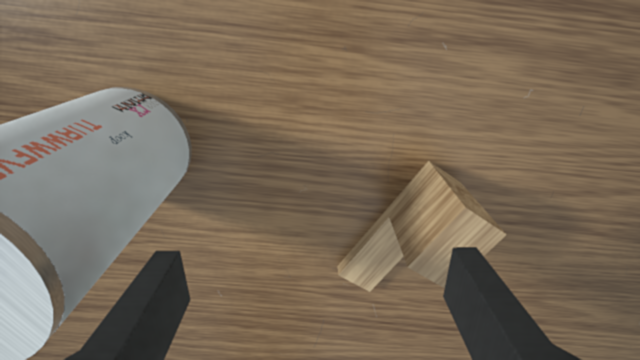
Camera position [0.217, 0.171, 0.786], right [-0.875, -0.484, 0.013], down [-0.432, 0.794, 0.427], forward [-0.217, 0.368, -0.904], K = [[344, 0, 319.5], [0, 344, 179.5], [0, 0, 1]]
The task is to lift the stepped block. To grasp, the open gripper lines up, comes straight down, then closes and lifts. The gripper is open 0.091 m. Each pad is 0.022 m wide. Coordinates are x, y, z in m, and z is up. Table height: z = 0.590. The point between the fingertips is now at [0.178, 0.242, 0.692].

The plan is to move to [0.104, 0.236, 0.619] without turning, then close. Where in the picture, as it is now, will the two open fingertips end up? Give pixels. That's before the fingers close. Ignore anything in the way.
[355, 230] and [511, 229]

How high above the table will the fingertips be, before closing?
0.029 m

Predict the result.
It's held firmly, and lifts cleanly.

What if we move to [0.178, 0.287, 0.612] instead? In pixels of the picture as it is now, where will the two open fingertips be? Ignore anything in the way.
[205, 238] and [355, 236]
